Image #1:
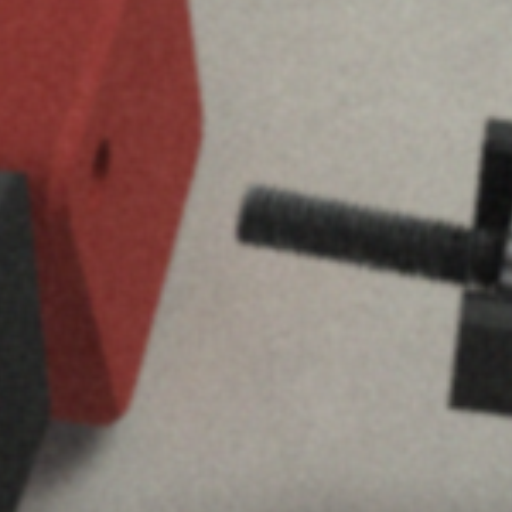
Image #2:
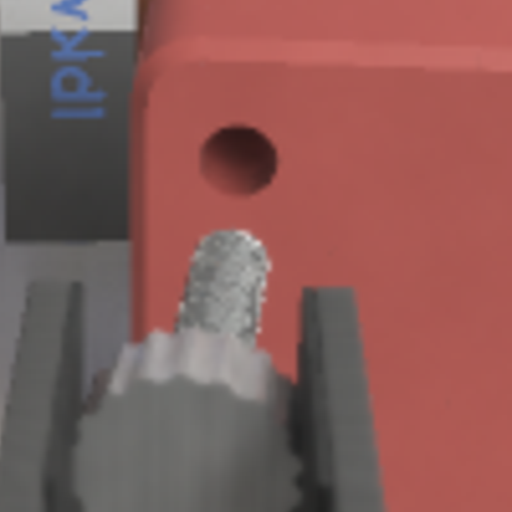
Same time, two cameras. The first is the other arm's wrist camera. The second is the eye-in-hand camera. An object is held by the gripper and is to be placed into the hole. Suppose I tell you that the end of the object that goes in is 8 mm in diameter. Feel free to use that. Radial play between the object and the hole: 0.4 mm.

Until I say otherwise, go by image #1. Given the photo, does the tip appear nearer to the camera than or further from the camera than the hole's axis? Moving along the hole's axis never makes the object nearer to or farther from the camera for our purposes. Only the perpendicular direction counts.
further
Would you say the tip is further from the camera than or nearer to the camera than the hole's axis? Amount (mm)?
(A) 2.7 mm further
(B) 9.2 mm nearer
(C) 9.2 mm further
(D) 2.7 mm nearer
A
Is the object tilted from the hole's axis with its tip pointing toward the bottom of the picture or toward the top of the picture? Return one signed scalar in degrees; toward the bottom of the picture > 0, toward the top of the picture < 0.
-2.4
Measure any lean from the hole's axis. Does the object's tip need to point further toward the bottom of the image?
Yes
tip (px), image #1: (245, 212)
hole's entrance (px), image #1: (99, 173)
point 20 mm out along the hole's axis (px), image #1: (263, 198)
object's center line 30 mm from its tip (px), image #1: (488, 260)
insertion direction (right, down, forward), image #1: [-0.99, -0.15, 0.06]
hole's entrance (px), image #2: (238, 161)
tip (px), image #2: (230, 262)
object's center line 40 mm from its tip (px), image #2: (185, 472)
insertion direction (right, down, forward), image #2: [0.06, -0.43, 0.90]
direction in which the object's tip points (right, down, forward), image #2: [0.13, -0.38, 0.91]
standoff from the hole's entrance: 17.6 mm
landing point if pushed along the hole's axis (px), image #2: (233, 188)
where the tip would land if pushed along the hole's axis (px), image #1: (102, 191)
